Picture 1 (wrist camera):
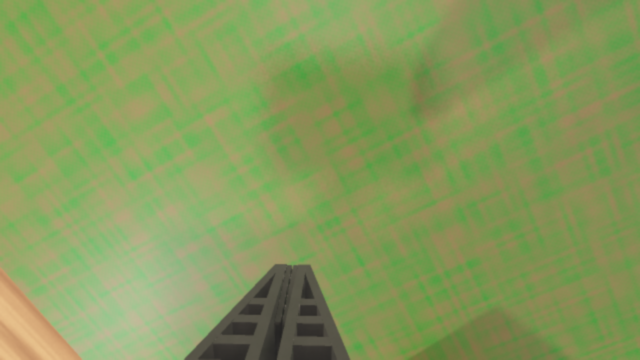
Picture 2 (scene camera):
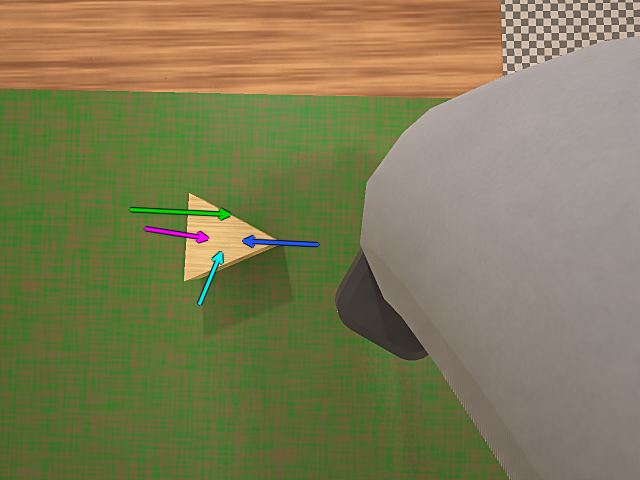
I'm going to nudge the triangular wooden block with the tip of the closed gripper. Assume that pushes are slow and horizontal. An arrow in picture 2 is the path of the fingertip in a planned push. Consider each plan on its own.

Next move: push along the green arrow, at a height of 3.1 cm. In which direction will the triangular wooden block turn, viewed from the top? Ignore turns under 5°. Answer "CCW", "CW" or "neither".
CW

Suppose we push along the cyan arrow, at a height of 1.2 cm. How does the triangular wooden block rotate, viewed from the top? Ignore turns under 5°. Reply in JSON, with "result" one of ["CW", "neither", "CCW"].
{"result": "CW"}
